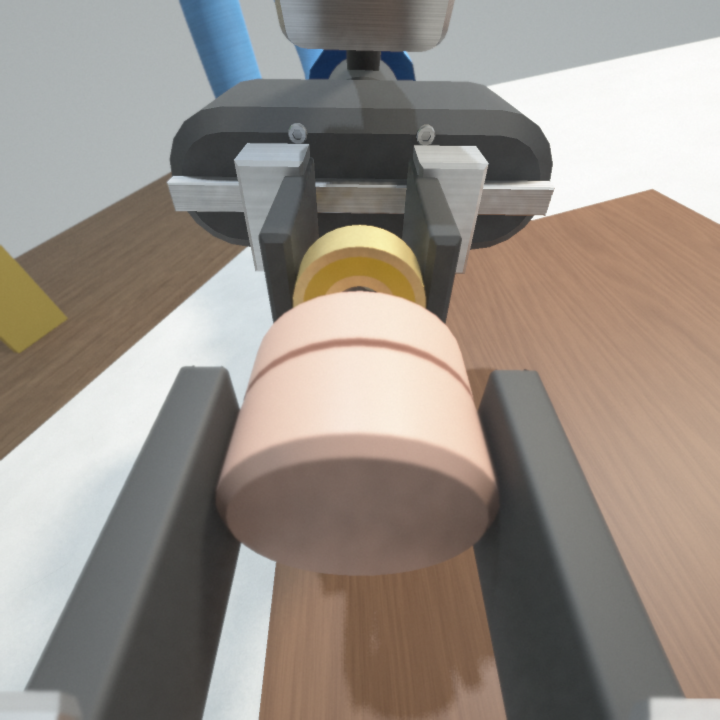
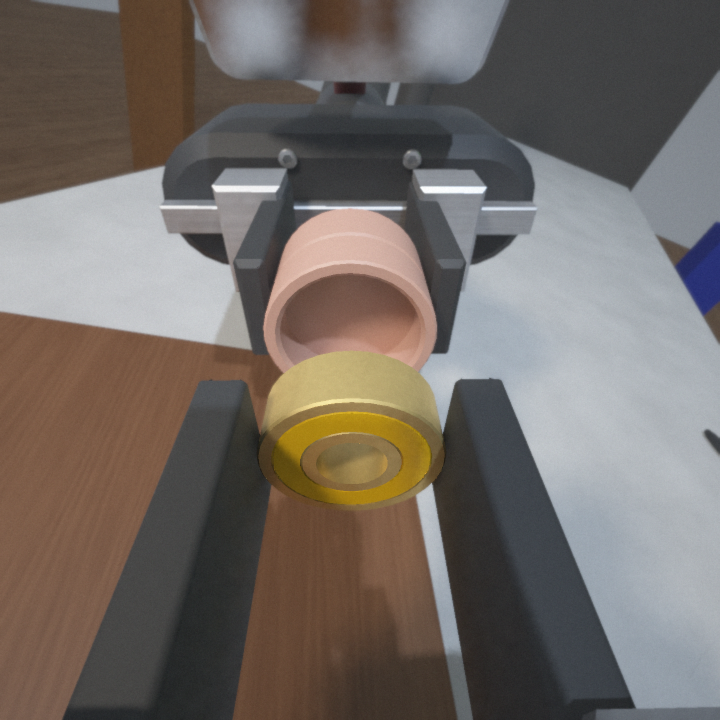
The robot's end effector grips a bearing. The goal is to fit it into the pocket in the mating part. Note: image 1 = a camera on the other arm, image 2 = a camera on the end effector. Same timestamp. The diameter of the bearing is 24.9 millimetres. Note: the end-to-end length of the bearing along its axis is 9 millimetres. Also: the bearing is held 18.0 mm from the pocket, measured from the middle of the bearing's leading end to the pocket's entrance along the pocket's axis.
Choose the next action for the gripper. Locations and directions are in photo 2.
It's lined up and straight, so push it straight in.
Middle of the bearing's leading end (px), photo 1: (359, 307)
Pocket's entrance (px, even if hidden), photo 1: (359, 376)
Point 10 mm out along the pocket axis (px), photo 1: (359, 335)
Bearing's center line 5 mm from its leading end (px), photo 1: (359, 292)
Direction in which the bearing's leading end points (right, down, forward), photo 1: [-0.01, 0.68, -0.73]
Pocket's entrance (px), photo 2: (350, 340)
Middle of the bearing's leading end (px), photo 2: (351, 414)
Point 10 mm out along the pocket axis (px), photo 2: (350, 378)
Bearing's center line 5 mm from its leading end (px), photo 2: (351, 442)
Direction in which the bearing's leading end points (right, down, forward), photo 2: [-0.02, -0.66, 0.75]
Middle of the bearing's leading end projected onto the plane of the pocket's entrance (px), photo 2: (351, 339)
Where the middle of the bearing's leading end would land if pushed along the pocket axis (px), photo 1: (358, 375)

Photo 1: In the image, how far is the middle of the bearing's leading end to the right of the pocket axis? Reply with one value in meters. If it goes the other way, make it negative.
-0.0001
